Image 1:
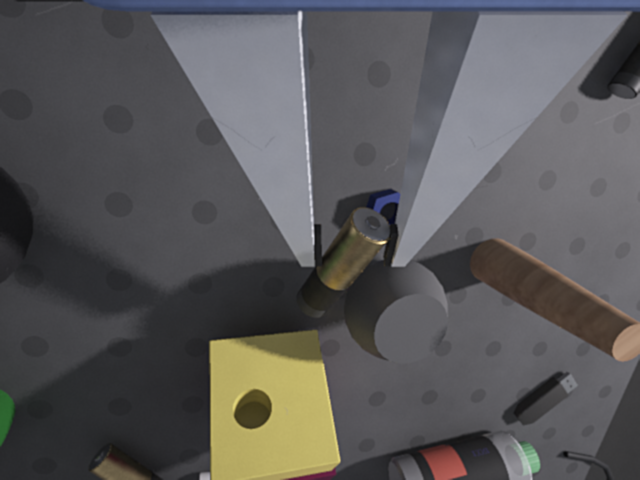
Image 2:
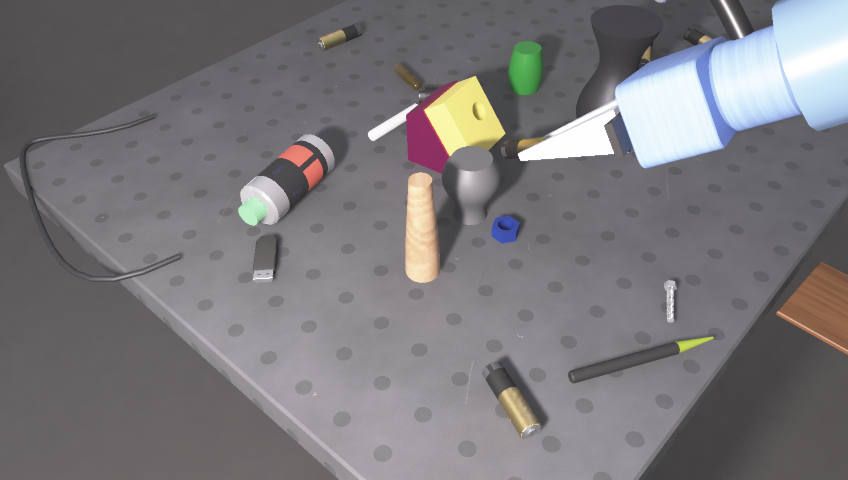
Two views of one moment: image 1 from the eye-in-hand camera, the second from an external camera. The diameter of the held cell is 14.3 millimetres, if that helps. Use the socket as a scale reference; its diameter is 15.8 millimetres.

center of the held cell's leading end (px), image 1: (312, 301)
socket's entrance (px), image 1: (252, 408)
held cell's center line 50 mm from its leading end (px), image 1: (371, 224)
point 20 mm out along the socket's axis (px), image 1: (252, 393)
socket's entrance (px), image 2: (478, 111)
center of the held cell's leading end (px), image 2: (507, 149)
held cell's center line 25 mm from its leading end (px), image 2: (527, 148)
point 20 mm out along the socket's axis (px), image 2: (496, 105)
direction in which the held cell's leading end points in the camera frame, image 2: [-0.50, -0.05, 0.87]
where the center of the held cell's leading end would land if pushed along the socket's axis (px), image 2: (479, 157)
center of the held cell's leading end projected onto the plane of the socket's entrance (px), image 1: (305, 334)

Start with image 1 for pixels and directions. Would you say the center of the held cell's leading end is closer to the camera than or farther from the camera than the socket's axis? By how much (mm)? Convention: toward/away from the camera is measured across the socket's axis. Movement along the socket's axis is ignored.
farther, 35 mm

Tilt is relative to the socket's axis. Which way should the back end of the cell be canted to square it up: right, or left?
It should be canted left.

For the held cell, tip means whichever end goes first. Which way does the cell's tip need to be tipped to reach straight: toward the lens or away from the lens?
Away from the lens, by 4°.

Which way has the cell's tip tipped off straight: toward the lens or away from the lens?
Toward the lens, by 4°.

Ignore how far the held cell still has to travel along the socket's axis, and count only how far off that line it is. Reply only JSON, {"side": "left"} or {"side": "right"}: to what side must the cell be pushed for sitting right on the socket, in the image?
{"side": "left"}

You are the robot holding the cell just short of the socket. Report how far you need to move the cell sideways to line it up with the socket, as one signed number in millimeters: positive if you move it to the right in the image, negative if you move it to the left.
-18 mm

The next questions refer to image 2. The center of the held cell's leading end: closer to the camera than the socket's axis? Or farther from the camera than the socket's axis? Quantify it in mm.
closer, 15 mm
